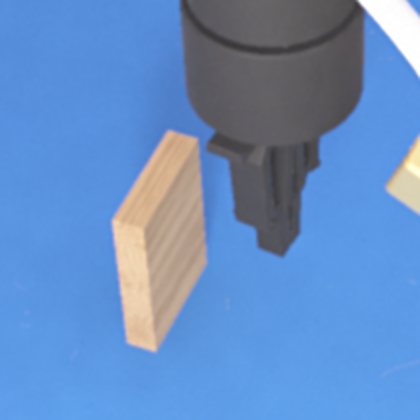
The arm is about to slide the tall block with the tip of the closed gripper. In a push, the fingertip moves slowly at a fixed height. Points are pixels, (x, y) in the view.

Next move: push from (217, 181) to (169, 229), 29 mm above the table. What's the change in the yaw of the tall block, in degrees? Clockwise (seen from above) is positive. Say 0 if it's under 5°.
-6
